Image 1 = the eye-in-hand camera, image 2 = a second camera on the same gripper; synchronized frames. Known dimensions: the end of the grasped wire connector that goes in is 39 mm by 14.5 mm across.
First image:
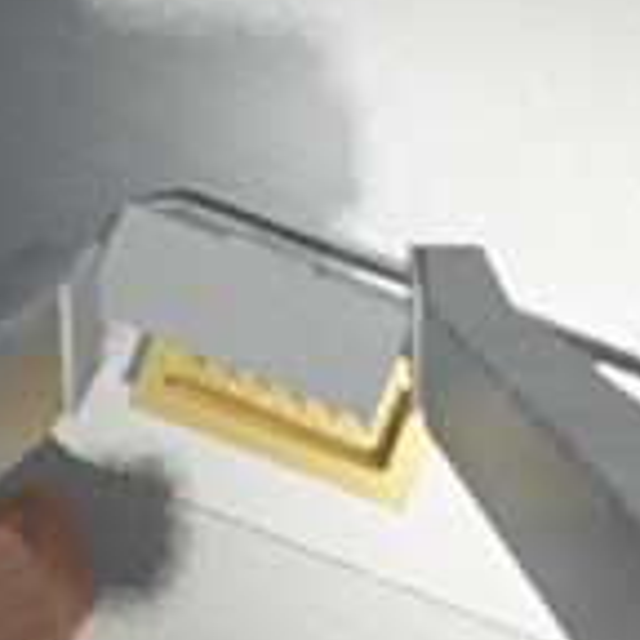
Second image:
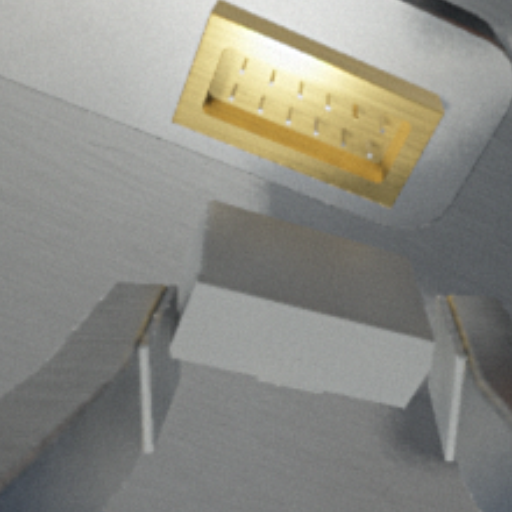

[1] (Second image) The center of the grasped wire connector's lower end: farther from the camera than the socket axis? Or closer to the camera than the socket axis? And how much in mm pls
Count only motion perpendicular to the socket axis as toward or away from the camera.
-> farther, 18 mm
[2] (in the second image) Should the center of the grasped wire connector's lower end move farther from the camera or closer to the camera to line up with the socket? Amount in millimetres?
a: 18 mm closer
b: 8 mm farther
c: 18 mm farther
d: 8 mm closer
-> a
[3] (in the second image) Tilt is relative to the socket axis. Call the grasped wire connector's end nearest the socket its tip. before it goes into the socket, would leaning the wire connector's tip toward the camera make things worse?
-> yes
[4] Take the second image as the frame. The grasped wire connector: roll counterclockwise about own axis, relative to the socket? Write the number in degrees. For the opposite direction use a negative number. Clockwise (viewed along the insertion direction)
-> 1
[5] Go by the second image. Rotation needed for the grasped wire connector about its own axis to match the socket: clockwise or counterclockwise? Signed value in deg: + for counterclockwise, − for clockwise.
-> -1
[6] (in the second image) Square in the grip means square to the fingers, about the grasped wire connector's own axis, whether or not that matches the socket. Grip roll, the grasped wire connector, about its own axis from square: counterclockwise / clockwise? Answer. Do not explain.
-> clockwise
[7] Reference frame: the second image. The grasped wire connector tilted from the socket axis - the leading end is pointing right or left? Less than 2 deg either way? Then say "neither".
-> left
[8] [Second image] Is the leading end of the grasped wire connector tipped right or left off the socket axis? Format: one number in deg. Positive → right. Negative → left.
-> -7
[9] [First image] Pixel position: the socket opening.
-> (290, 390)
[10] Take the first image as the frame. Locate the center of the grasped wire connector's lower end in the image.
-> (280, 298)
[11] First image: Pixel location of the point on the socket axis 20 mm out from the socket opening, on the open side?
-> (281, 416)
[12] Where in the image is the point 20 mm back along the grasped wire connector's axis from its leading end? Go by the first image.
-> (252, 309)
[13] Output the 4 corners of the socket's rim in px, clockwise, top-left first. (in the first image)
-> (194, 304), (419, 392), (385, 477), (161, 389)
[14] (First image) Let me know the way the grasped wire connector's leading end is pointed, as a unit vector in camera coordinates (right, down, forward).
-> [0.11, 0.05, 0.99]
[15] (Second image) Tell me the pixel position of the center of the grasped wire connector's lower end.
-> (300, 259)
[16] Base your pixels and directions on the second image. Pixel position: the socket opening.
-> (307, 118)
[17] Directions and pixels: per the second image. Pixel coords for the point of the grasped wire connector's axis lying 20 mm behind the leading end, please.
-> (308, 336)
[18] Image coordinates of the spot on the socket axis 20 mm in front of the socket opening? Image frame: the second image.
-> (303, 163)
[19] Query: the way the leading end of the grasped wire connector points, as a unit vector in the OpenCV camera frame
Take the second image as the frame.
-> [-0.12, -0.54, 0.83]
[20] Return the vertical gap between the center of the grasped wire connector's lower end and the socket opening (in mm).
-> 23 mm
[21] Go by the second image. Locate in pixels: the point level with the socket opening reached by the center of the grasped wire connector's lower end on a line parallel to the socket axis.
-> (305, 197)
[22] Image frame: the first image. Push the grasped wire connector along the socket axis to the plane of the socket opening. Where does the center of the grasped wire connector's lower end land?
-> (290, 280)
